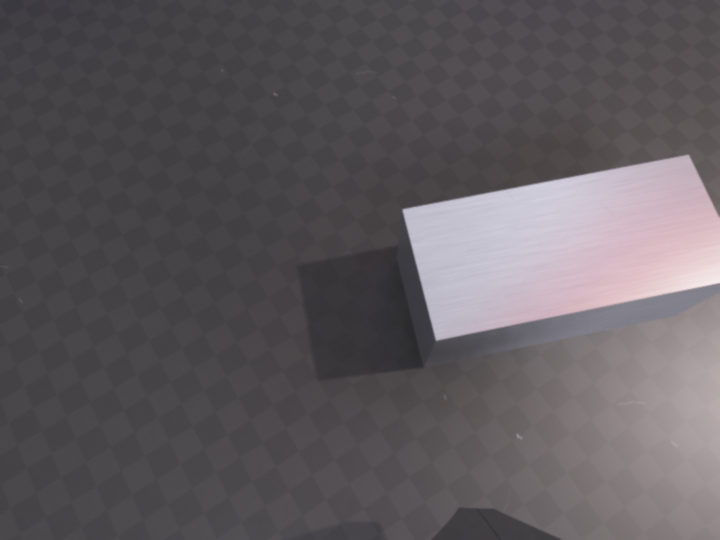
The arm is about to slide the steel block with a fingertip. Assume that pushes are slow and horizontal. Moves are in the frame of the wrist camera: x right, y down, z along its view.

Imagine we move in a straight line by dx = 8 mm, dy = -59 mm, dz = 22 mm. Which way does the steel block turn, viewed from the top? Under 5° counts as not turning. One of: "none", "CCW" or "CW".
CW

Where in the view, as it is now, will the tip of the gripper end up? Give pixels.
(486, 286)

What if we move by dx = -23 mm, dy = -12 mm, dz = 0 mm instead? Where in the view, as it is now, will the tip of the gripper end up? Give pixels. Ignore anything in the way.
(386, 474)

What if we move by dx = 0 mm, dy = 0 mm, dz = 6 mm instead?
(470, 510)

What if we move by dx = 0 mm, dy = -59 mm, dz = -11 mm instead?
(485, 294)

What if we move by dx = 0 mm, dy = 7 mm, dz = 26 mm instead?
(457, 505)

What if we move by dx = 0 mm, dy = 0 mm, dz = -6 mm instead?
(480, 531)
